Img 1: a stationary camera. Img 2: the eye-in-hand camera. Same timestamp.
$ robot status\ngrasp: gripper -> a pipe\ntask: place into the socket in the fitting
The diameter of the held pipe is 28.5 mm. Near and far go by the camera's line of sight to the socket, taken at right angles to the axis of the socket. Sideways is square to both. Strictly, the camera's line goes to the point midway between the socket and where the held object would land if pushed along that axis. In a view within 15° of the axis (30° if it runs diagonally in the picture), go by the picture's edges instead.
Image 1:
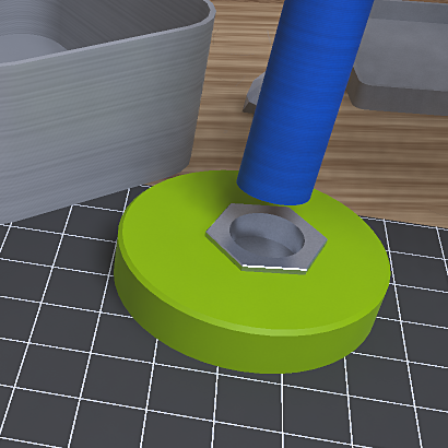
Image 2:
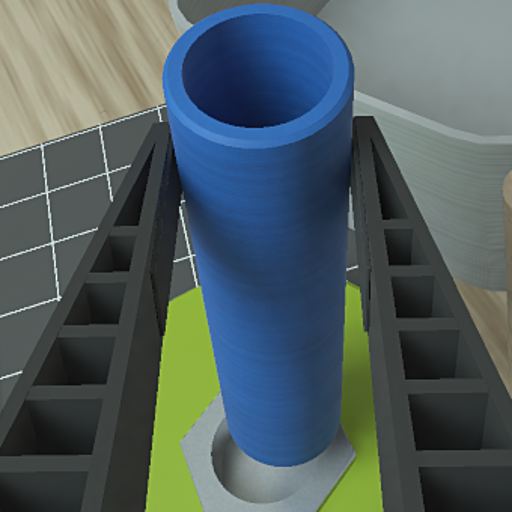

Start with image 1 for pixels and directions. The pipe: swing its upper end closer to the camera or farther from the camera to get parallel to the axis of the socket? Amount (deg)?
Closer, 9°
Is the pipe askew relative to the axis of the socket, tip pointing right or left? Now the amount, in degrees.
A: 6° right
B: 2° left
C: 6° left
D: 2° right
B
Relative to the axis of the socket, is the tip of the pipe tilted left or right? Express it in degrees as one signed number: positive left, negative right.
2
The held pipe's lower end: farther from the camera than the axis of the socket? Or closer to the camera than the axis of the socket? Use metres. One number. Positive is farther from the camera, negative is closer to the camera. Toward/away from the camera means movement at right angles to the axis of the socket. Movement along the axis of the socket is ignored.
0.0081
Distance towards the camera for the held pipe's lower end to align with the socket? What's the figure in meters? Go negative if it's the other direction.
0.0081
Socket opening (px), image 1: [266, 234]
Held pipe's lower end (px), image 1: [273, 188]
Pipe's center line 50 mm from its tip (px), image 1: [311, 58]
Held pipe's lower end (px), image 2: [283, 410]
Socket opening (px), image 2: [265, 447]
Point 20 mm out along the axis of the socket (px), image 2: [248, 416]
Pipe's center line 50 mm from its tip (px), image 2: [276, 315]
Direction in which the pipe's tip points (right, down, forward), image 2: [0.06, 0.60, 0.80]
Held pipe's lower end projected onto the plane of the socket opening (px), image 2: [294, 435]
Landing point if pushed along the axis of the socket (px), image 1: [264, 222]
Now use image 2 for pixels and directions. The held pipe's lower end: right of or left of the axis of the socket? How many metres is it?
Right, 0.0083 m
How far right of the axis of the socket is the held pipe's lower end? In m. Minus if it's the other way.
0.0083
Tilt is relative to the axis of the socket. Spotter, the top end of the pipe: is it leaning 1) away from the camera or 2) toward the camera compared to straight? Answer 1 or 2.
2
